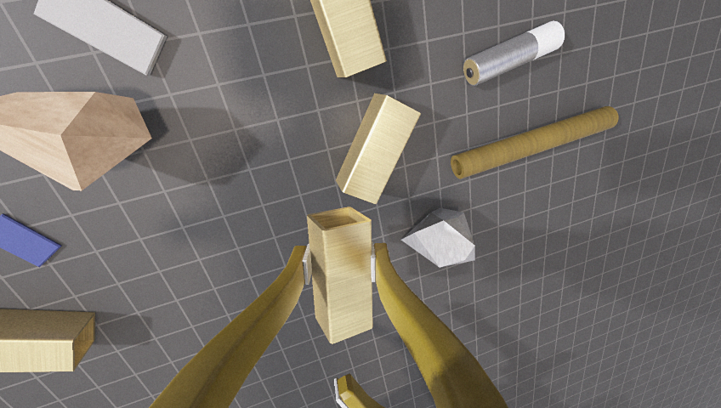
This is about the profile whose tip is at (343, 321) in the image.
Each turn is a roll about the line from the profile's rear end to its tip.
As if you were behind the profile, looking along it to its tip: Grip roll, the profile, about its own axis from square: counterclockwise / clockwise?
counterclockwise

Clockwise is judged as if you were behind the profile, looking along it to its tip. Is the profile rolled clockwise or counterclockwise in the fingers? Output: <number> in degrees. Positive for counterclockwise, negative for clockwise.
26

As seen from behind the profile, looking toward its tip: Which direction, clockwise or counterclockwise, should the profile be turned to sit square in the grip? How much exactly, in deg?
26° clockwise
